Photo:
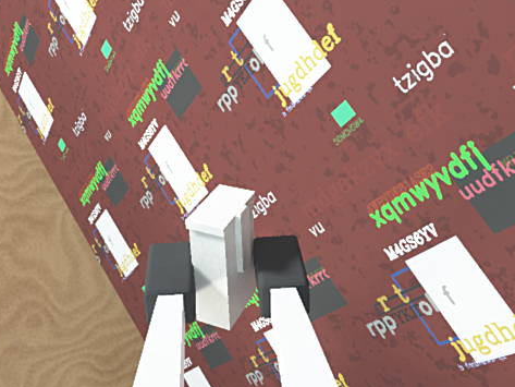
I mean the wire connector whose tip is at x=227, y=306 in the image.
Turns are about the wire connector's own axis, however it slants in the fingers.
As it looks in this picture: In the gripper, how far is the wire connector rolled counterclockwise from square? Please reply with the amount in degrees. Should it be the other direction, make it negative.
-28
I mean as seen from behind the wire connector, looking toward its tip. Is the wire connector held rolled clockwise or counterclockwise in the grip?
Clockwise
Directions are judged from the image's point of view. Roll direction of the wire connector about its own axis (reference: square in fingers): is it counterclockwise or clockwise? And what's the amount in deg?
Clockwise, 28 degrees
